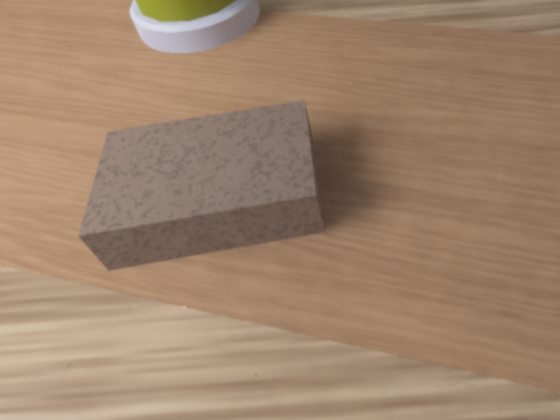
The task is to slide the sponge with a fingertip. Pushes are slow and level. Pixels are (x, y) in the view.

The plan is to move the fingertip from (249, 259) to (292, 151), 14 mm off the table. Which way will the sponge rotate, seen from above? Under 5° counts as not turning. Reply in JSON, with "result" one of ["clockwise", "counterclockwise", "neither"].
{"result": "counterclockwise"}
